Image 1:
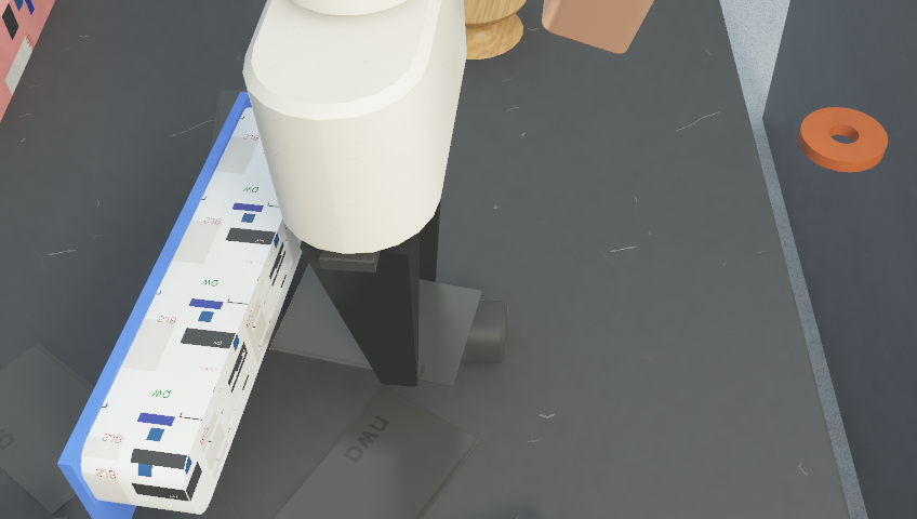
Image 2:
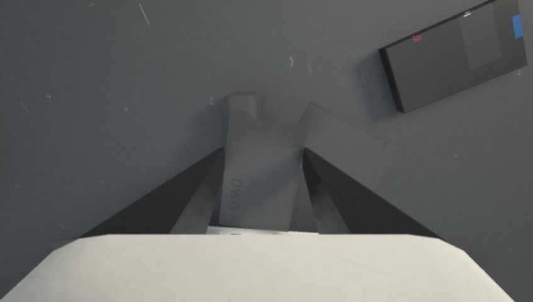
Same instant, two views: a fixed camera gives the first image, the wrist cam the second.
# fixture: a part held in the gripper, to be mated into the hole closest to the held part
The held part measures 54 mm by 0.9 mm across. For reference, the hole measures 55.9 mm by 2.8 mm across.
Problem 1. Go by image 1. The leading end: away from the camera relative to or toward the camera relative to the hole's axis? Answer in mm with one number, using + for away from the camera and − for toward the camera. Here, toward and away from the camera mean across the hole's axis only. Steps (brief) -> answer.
Image 1: leading end at (290, 303), hole at (276, 302)
Image 2: leading end at (253, 228), hole at (254, 235)
Let g be the gap along the axis, d the offset away from image 1's camera, and s the offset downward in image 1
s ≈ -0.6 mm
In image 1 it looks 6.7 mm out along the axis: 0.95 g + 0.31 d = 6.7
In image 2 it looks -0.7 mm across the axis (right is positive): -0.57 d + 0.82 s = -0.7
Solving: g = 6.9 mm, d = 0.4 mm
So: +0.4
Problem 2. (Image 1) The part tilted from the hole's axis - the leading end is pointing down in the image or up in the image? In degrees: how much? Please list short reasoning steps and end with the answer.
Leading end at (290, 303)
50 mm back along its center line: (392, 322)
If it were straight, that would be at (394, 314)
The difference has a component of 8.4 px down in the image
At about 2.18 px/mm, that's 8.4 / 2.18 = 3.9 mm
Its rear end leans asin(3.9 / 50) = 4° that way, so its leading end points up in the image
So: 4° up
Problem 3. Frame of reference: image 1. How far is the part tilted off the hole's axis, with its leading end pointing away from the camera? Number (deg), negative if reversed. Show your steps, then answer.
If it were straight, the part would be seen about 73° from end-on
It's seen about 70° from end-on
Its rear end leans 73 - 70 = 3° toward the camera, so its leading end points away from the camera
So: +3
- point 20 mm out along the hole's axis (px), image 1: (317, 307)
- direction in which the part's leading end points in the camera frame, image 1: [-0.97, -0.17, 0.19]
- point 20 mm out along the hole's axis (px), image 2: (255, 213)
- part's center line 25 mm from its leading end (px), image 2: (257, 199)
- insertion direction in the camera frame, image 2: [-0.05, 0.95, 0.32]
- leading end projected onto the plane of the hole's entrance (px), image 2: (253, 235)
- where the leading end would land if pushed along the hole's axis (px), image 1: (276, 301)
